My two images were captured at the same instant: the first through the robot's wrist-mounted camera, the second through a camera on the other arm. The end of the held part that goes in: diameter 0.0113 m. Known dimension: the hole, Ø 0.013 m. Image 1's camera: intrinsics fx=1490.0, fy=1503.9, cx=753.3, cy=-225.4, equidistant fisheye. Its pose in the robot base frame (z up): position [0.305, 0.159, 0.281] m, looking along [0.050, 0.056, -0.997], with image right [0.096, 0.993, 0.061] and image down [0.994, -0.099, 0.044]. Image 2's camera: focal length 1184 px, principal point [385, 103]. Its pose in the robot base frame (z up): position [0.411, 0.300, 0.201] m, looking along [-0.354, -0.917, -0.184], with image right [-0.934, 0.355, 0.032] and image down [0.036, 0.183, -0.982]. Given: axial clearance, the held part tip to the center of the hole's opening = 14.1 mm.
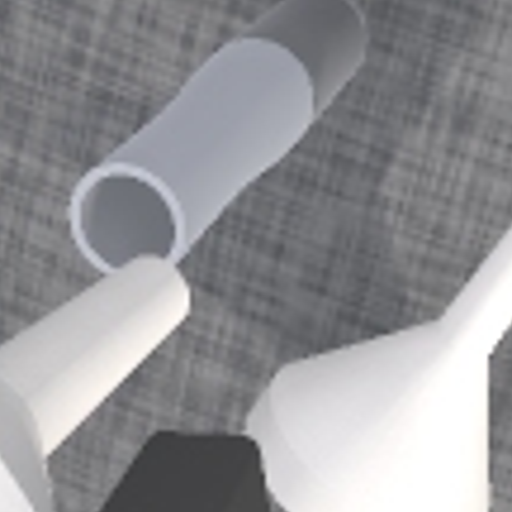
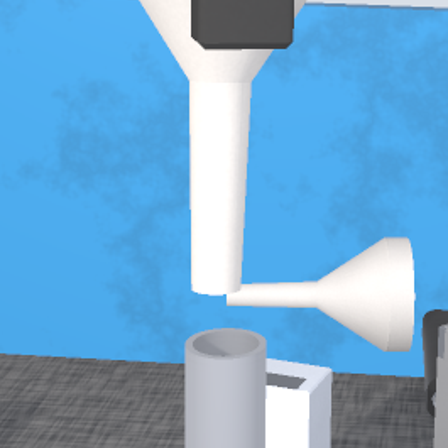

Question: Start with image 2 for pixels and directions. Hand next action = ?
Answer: Tilt the held part's back end 6° closer to the camera, pivoting on its tip. Move the held part 2 mm right and 8 mm farther from the camera. Then guide it straight in.

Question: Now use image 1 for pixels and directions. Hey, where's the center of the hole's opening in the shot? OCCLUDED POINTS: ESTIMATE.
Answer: [126, 224]

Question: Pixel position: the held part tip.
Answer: [154, 292]

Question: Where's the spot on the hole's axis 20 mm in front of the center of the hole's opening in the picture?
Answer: [69, 281]

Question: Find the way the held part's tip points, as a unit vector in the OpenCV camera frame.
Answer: [0.04, -0.02, 1.00]

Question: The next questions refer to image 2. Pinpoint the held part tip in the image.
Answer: [216, 288]

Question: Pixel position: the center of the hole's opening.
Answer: [226, 343]

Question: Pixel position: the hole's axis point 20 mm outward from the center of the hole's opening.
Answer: [226, 244]

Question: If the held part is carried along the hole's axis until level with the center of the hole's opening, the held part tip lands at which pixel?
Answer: [215, 360]

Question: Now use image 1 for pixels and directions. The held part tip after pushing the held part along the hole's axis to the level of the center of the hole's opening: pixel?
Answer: [189, 250]

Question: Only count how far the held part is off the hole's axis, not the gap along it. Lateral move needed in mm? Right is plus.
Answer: -8 mm

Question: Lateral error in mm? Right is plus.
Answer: 8 mm
